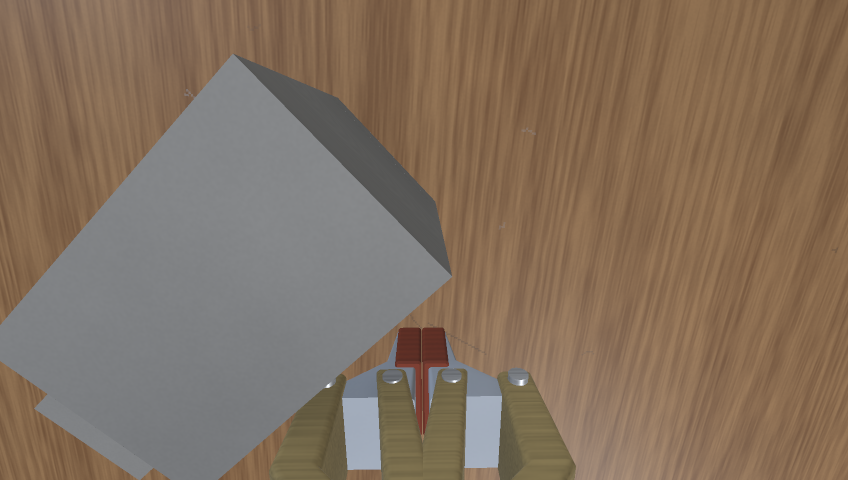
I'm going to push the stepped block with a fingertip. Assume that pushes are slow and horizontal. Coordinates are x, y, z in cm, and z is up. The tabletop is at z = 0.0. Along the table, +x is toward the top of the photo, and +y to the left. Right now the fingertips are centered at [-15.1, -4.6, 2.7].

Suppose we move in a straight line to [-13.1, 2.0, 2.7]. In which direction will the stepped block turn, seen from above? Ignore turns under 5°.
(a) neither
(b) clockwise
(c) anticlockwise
b
